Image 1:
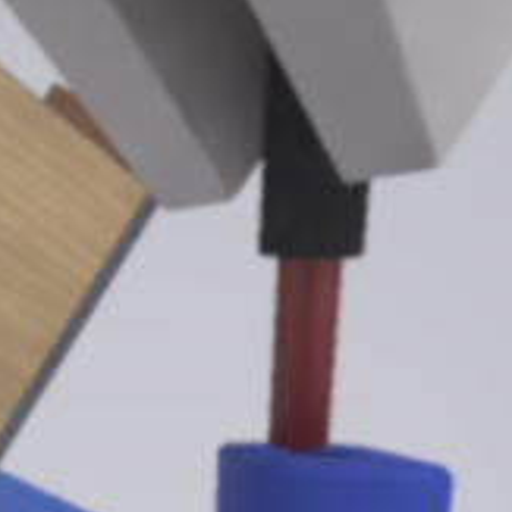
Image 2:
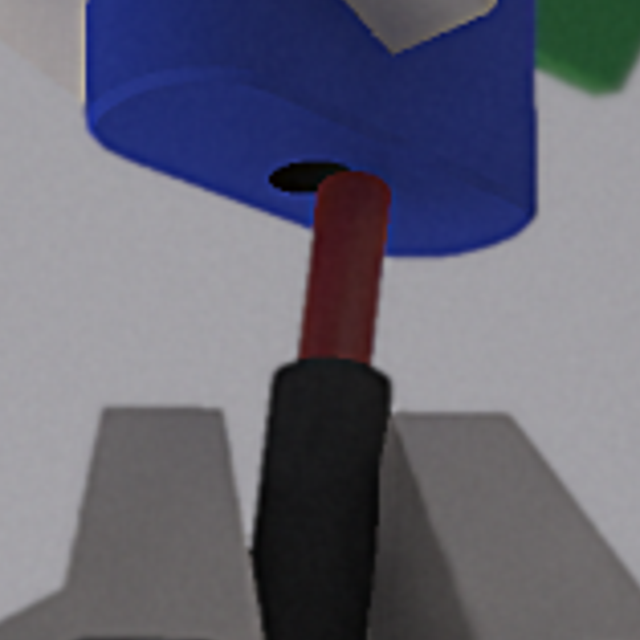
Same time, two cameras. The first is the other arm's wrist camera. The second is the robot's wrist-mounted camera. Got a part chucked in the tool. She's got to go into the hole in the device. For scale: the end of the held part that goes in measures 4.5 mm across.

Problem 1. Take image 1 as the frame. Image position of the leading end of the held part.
(298,443)
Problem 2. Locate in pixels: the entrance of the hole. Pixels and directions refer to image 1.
(322,453)
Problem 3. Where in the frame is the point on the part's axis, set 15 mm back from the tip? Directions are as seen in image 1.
(312,220)
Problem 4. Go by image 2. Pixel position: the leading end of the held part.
(354,190)
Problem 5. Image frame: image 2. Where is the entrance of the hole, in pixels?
(310,177)
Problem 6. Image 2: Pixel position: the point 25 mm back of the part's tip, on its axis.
(308,580)
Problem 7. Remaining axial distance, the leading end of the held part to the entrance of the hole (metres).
0.0006 m
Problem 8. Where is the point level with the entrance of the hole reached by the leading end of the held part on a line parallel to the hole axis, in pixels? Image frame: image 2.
(354,181)
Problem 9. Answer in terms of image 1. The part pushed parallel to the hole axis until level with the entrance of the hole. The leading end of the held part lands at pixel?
(297,451)
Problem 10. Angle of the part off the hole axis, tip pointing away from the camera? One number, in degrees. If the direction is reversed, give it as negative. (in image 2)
9
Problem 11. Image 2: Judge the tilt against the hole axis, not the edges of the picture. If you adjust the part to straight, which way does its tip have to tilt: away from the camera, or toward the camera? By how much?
Toward the camera, 9 degrees
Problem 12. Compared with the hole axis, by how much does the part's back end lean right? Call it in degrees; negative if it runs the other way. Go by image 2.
-6
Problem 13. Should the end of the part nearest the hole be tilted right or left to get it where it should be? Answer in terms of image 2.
left
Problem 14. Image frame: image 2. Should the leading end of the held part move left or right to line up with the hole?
Left
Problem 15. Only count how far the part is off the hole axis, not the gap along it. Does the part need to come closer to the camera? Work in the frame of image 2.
Yes.
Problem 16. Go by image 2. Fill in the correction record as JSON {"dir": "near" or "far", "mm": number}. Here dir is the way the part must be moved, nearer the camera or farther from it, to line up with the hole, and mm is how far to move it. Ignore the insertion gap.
{"dir": "near", "mm": 1.0}
